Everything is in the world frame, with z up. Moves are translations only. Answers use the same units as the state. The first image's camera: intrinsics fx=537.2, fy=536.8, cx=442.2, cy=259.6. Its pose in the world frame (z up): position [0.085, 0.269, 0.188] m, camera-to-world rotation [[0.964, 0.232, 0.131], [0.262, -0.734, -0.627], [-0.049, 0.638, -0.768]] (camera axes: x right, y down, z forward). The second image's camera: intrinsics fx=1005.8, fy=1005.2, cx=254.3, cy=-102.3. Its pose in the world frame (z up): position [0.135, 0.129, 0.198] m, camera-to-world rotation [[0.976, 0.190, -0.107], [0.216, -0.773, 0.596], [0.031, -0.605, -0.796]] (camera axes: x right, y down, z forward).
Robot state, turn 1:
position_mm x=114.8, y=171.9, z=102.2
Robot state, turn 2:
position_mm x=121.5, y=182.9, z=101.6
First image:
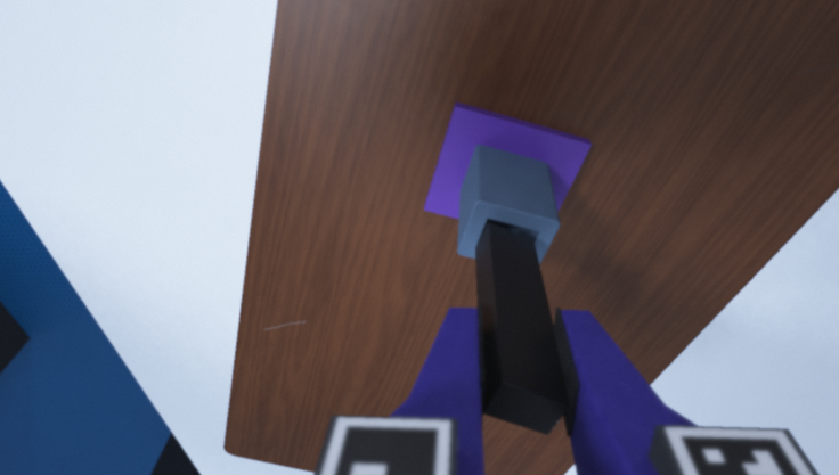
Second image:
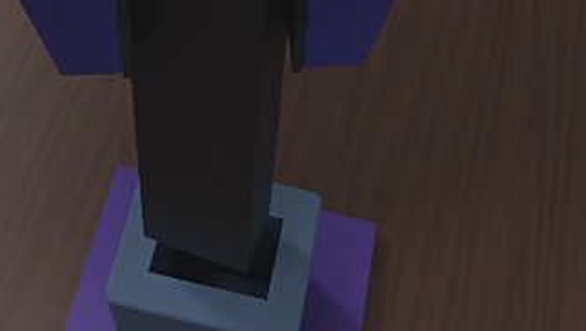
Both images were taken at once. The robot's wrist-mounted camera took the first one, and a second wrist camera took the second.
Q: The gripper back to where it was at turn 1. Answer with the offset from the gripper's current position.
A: x=-6.7, y=-11.0, z=0.6
